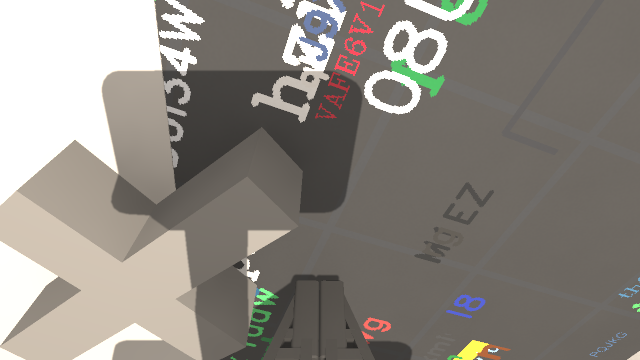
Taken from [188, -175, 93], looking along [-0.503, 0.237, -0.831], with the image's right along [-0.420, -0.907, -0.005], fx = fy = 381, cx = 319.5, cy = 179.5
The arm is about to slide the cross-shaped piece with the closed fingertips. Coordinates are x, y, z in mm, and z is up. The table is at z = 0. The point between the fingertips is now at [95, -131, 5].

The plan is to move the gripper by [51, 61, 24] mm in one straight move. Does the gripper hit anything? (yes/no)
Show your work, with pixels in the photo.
Path of the gripper's tip: [319, 287] to [23, 306]
Height above the table: 5 mm to 29 mm
After 16 mm, a finger hits the cross-shaped piece at [230, 336].
Answer: yes

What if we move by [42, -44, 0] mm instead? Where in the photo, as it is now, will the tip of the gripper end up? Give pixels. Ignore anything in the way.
[405, 139]

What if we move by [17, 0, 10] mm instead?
[295, 279]
